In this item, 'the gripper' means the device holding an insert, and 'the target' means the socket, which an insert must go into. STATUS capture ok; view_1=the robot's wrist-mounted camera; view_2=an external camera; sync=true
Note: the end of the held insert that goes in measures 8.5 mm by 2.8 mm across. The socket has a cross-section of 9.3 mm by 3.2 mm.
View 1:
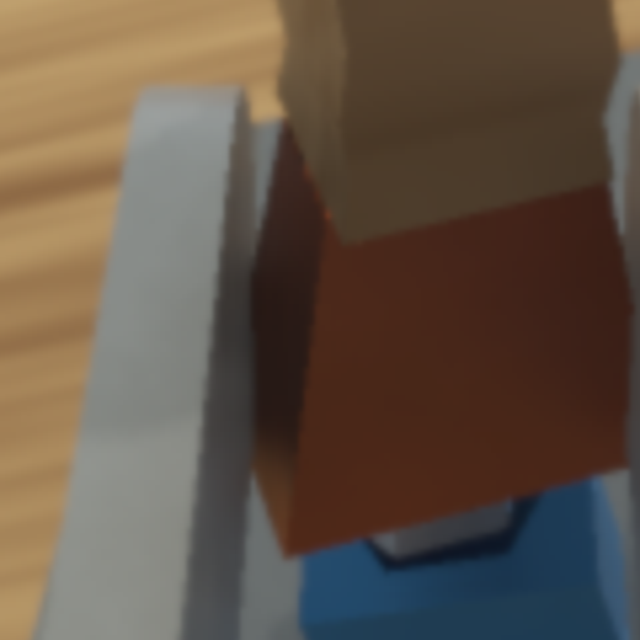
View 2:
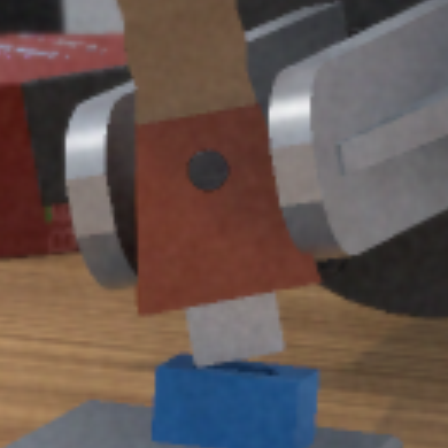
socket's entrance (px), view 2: [238, 367]
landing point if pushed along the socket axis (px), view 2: [238, 367]
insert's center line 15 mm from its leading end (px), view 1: [441, 286]
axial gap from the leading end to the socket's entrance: 1.0 mm

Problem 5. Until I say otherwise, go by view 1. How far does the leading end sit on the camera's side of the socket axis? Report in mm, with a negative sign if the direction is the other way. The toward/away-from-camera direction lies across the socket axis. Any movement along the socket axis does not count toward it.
0.0
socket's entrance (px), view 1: [446, 533]
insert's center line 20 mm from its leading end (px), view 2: [202, 148]

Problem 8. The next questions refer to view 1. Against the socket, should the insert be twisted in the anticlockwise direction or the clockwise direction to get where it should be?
clockwise

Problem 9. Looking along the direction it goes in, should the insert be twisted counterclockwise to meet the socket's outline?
No.
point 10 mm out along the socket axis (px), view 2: [246, 262]
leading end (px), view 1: [441, 520]
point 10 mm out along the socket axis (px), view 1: [389, 391]
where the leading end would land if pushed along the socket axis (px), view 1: [446, 534]
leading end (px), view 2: [239, 357]
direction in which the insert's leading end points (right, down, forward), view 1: [0.03, 0.80, 0.60]

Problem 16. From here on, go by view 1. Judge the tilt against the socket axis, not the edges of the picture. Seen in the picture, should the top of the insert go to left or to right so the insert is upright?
left
